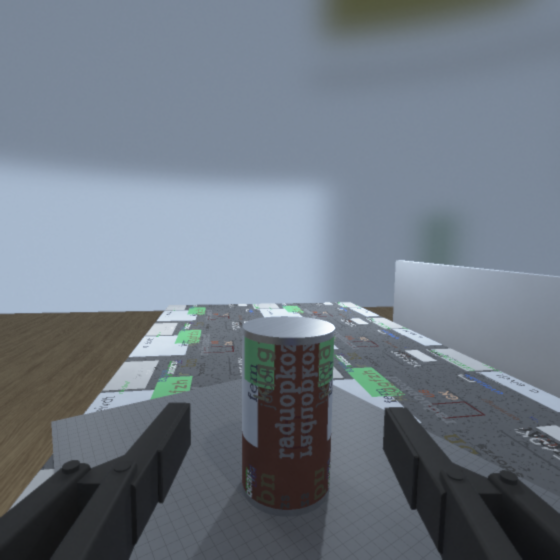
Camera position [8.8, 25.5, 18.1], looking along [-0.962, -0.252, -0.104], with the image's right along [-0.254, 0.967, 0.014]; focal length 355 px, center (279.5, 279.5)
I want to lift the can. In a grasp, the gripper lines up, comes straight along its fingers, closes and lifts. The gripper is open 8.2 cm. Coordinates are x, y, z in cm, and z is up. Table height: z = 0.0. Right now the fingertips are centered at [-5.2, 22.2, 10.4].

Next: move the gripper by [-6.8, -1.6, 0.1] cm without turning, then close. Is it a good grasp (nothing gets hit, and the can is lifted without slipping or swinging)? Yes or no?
No

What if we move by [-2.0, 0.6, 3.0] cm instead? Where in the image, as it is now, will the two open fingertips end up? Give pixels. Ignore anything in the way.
[221, 344] and [397, 347]

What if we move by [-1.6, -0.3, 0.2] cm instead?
[201, 402] and [375, 406]
